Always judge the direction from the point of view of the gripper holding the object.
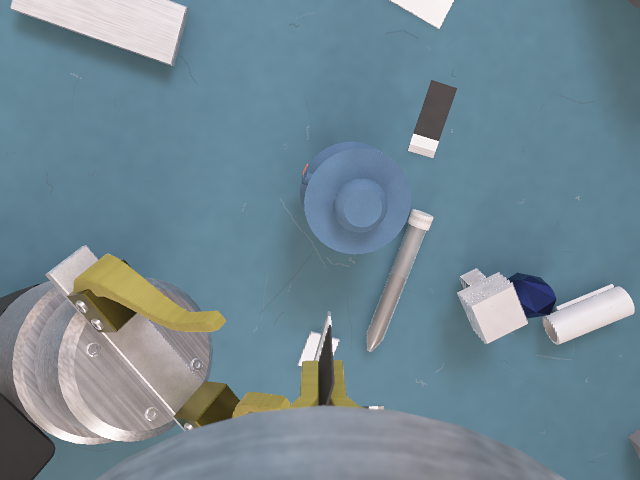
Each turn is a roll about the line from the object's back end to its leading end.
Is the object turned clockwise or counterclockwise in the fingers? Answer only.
Clockwise

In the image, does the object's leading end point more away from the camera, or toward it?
Away
